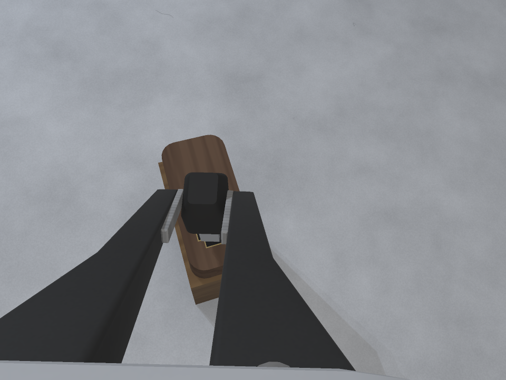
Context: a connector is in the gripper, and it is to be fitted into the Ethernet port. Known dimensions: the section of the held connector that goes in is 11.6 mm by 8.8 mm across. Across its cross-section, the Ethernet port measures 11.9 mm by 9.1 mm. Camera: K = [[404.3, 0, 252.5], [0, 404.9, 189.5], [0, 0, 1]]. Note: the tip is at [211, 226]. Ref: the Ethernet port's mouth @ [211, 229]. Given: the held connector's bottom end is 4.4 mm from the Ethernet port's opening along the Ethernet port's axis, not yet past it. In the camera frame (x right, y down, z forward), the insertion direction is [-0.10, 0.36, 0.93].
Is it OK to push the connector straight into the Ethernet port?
No. Swing the connector's back end 5° right and 4° to the near side, pivoting on its tip. Twist it 19° counterclockwise, as seen from its back end. Then guide it straight in.

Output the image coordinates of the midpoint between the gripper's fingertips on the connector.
[205, 195]

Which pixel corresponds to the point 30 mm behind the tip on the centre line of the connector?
[203, 192]

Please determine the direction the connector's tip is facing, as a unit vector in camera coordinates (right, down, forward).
[-0.02, 0.43, 0.90]

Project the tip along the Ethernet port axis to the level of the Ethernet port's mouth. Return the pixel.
[211, 229]

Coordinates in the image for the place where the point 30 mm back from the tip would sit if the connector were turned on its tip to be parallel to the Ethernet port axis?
[212, 199]
